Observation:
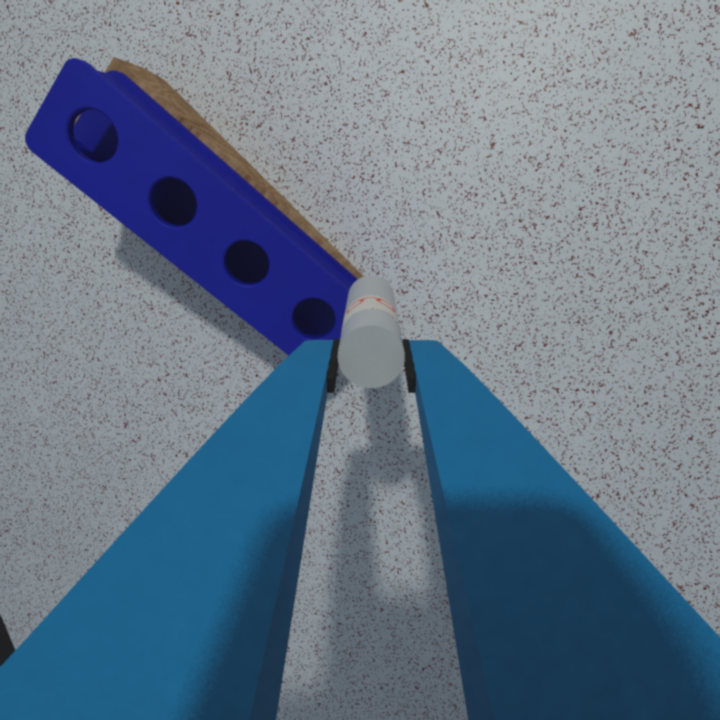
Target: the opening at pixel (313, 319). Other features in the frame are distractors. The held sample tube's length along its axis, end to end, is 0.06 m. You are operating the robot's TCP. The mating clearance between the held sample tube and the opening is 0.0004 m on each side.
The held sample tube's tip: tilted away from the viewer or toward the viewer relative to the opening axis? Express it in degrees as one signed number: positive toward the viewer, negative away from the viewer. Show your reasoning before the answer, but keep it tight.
If it were straight, the held sample tube would be seen about 16° from end-on
It's seen about 14° from end-on
Its rear end leans 16 - 14 = 2° toward the viewer, so its tip points away from the viewer
=> -2
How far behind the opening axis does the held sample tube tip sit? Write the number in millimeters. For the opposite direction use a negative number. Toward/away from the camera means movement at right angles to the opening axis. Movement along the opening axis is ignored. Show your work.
Tip at (371,297), opening at (313,319)
Gap along the axis ≈ 14.0 mm
Pushed straight in, it lands at (371,287)
Its miss has a component of 42.4 px toward the viewer
Scale that way ≈ 2.47 px/mm
Offset = 42.4 / 2.47 = 17.2 mm
=> -17.2
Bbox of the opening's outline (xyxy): [291, 298, 335, 340]
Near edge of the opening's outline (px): (317,299)
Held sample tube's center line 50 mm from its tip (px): (371,344)
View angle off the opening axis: 19°
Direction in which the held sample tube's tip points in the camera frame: [0.02, -0.36, 0.93]
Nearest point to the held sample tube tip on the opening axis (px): (309,331)
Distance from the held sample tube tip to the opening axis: 26.1 mm
